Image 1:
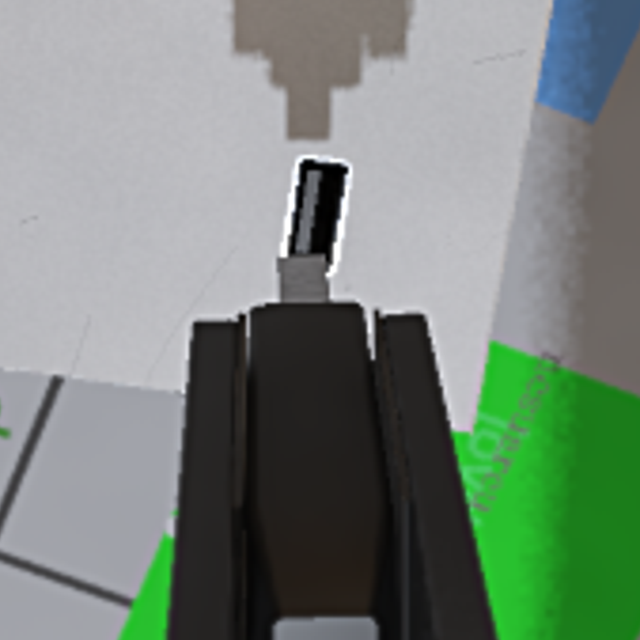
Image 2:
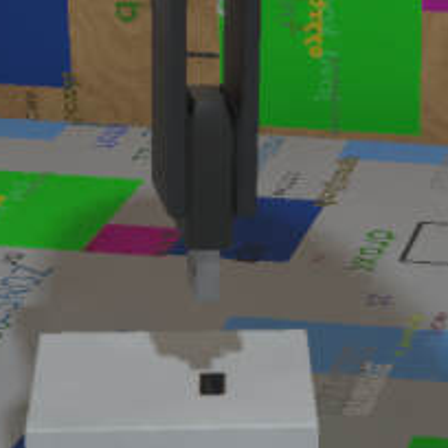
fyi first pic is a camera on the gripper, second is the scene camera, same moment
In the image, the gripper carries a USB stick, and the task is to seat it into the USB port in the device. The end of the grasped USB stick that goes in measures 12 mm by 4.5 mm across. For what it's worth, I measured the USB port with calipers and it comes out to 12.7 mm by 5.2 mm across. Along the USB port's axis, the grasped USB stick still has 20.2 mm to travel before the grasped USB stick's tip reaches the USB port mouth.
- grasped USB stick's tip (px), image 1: [302, 313]
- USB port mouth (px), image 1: [316, 216]
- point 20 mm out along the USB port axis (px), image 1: [317, 316]
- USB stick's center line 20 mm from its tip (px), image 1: [311, 456]
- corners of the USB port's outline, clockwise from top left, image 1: [300, 157], [349, 164], [331, 273], [283, 267]
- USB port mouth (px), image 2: [212, 383]
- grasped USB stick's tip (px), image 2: [202, 292]
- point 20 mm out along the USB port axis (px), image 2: [209, 293]
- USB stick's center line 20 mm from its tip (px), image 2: [204, 199]
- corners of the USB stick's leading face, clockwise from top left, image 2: [187, 282], [208, 282], [218, 302], [196, 302]
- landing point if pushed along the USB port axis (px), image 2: [205, 383]
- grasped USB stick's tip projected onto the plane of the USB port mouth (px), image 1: [303, 212]
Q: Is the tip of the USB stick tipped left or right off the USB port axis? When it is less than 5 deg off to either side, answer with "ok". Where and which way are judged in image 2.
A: ok
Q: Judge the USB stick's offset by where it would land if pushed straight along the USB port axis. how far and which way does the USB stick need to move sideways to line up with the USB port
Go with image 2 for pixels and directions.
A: 1.4 mm right
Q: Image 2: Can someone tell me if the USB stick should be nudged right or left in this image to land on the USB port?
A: It should be nudged right.
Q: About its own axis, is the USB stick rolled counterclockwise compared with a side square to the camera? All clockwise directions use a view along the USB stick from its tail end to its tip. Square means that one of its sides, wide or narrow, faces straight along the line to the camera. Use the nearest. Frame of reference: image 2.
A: yes
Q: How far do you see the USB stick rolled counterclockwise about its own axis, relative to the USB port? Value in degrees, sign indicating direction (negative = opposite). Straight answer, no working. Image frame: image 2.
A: 9
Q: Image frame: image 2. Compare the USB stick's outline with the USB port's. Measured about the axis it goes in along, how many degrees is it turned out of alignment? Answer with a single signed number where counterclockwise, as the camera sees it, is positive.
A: +9 degrees
